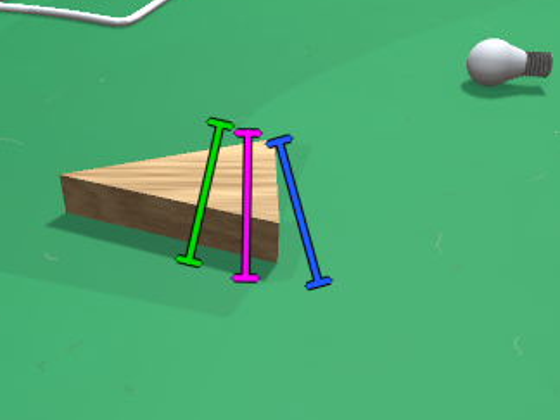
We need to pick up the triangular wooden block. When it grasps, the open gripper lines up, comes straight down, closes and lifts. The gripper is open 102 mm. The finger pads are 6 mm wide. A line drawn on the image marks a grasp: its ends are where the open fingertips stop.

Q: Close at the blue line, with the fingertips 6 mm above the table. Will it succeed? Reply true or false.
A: false
